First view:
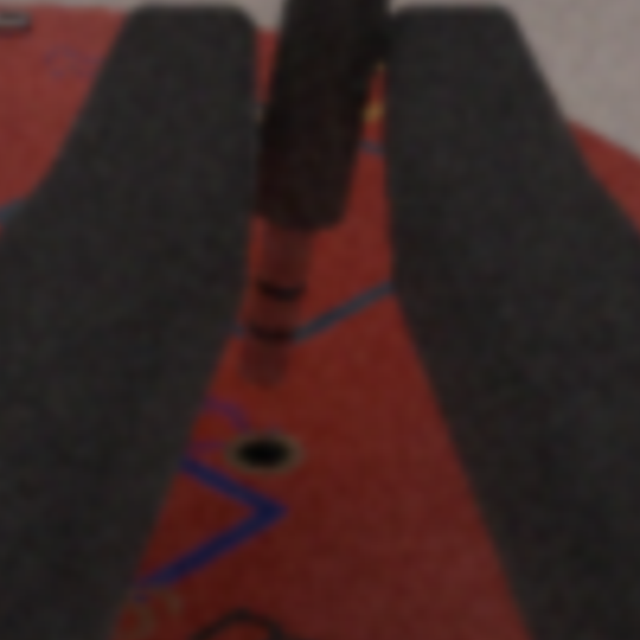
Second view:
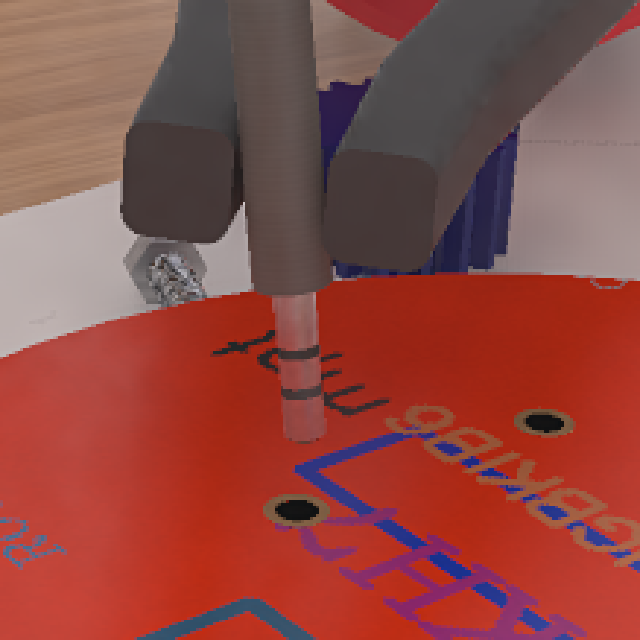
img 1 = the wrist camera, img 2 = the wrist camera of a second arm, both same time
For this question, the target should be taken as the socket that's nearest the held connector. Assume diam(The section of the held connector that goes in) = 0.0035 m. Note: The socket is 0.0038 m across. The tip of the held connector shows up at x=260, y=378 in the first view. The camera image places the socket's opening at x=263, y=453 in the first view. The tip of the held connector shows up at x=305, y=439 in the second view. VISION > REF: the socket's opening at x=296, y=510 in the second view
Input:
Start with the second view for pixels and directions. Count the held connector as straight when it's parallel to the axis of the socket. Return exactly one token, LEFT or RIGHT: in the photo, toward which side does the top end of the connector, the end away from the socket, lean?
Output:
LEFT

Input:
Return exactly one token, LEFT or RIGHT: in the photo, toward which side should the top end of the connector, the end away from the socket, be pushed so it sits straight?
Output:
RIGHT

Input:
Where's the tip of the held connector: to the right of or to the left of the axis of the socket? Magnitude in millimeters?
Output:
0 mm

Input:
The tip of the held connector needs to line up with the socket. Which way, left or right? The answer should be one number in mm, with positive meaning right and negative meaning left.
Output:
0

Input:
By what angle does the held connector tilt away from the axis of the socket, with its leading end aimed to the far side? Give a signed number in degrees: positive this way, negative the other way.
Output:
-6

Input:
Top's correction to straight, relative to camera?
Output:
6° toward the camera.
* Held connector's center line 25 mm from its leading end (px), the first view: x=326, y=56
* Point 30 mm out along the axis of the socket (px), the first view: x=265, y=58
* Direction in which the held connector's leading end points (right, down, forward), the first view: [-0.18, 0.92, 0.36]
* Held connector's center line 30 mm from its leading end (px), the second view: x=277, y=99
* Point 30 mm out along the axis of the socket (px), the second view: x=322, y=187
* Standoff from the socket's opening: 7 mm
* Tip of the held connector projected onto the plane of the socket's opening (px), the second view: x=300, y=507
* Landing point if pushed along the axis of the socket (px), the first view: x=260, y=458

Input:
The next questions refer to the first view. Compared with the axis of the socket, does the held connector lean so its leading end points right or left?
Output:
Left

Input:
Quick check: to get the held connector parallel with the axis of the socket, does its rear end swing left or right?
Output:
Left

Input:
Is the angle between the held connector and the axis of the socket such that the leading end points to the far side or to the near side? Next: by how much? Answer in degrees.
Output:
Far side, 5°

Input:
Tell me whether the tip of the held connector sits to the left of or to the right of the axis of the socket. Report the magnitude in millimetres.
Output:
0 mm
